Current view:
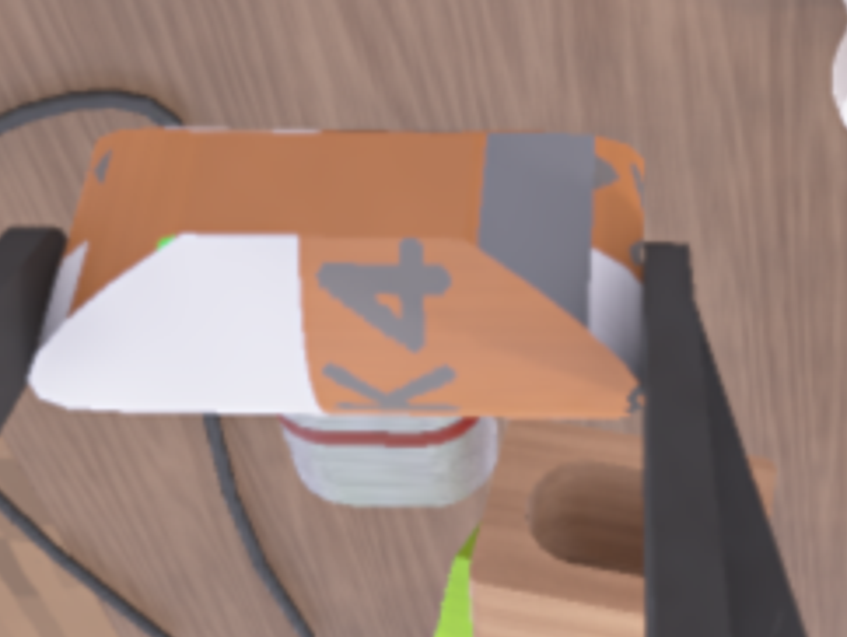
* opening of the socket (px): (626, 518)
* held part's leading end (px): (397, 453)
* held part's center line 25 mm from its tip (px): (370, 343)
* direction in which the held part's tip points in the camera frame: [0.02, 0.60, 0.80]
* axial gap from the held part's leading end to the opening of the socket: 5.9 mm
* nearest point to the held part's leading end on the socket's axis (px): (628, 492)
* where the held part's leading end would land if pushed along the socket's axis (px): (400, 480)
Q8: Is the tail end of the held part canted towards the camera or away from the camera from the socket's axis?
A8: towards
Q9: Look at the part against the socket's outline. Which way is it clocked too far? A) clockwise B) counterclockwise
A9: B
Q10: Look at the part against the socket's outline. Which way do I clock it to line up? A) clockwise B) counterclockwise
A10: A
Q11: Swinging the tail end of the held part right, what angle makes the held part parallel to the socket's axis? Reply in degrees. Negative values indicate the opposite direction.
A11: 2
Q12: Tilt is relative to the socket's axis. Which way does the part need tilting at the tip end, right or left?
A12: Left
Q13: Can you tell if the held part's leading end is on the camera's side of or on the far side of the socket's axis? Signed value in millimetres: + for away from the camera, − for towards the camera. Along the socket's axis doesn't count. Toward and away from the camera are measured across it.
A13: 6.5
